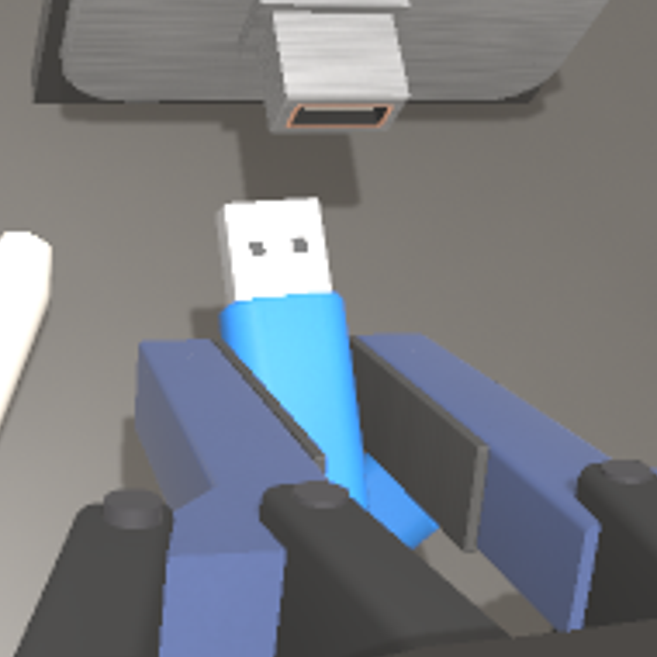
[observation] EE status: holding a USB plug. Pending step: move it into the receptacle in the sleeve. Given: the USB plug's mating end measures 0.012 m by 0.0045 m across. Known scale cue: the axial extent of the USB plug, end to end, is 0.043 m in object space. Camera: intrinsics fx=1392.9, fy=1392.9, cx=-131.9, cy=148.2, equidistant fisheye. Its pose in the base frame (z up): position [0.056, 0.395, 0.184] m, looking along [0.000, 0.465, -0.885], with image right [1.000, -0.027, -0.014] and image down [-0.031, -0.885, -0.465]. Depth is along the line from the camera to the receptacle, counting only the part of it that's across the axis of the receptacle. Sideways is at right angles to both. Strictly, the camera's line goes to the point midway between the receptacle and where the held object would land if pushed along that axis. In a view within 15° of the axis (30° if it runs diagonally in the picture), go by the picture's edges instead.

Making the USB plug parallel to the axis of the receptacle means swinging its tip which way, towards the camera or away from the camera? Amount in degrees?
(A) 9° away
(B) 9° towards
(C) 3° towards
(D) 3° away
A
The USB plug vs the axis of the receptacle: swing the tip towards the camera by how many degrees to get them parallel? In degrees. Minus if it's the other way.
-9
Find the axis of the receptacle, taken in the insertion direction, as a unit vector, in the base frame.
[0.03, 1.00, 0.00]
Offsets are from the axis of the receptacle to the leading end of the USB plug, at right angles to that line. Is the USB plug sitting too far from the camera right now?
No
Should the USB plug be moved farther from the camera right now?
Yes
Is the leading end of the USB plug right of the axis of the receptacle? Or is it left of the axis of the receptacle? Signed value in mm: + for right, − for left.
-10.9
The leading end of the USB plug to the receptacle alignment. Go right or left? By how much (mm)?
right, 10.9 mm
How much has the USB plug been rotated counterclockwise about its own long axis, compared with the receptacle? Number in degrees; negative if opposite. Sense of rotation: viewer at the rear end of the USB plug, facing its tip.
-1
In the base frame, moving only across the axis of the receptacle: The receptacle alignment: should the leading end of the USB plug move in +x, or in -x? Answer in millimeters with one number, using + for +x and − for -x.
13.8
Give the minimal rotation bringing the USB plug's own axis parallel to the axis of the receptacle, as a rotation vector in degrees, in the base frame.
[-9, 0, -3]
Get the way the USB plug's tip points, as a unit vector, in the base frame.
[-0.03, 0.99, 0.15]
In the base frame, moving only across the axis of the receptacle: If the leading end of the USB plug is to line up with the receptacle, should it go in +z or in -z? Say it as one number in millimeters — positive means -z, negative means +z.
6.6
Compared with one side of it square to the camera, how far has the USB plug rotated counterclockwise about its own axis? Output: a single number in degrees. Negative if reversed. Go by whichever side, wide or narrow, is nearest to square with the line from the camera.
-18
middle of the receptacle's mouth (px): (339, 116)
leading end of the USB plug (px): (266, 205)
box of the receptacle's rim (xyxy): [289, 107, 389, 126]
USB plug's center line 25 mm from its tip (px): (293, 412)
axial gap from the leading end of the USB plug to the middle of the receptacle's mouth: 15.8 mm
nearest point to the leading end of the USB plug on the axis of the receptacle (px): (358, 226)
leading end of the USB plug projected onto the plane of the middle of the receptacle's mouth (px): (250, 91)
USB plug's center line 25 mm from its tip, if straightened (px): (291, 405)
